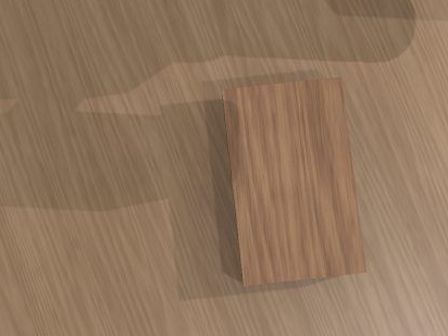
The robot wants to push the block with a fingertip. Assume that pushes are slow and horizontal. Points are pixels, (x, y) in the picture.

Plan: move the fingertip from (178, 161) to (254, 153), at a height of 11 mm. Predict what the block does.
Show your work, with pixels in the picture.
In the picture, it goes mostly right.
The center of mass is at (291, 182).
The push's line passes above the center of mass.
Pushing right, above the center of mass, turns it clockwise.
Answer: It slides, and turns clockwise by about 20° (seen from above).
